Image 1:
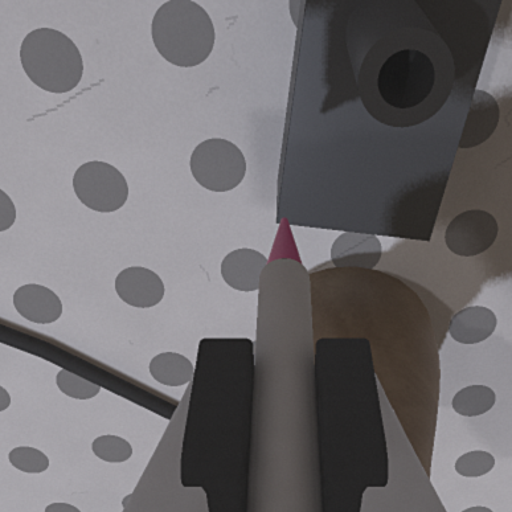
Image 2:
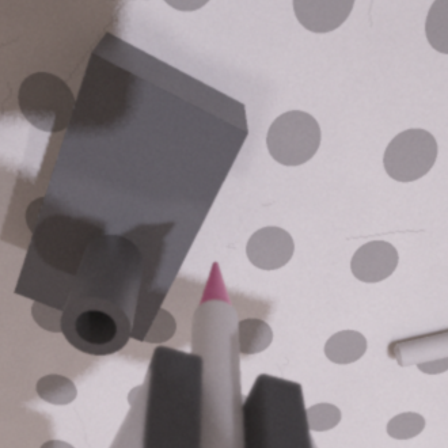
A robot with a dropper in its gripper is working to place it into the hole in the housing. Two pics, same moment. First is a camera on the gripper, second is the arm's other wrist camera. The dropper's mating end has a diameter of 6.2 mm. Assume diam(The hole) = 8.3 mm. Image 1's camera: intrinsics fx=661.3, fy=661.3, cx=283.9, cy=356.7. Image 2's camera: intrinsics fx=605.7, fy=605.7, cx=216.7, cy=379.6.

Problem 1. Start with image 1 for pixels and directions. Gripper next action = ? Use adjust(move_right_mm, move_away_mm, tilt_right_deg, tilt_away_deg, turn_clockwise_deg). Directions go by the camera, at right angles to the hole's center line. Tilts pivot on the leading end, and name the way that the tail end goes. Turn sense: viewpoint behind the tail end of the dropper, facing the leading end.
adjust(22.0, -17.8, 0, 0, 0)
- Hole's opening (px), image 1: [406, 79]
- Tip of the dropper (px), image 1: [284, 220]
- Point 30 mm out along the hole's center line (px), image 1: [443, 161]
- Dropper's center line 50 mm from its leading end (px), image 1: [284, 440]
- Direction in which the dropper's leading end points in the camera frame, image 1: [0.00, -0.63, 0.78]
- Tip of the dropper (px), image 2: [215, 264]
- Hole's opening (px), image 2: [95, 327]
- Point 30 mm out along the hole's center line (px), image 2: [67, 431]
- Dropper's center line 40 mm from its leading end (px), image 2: [214, 410]
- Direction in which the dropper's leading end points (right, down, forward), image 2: [0.00, -0.63, 0.78]
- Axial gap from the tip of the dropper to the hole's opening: 1.8 mm
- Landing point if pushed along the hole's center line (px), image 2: [215, 259]
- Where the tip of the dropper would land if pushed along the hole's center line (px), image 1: [284, 215]
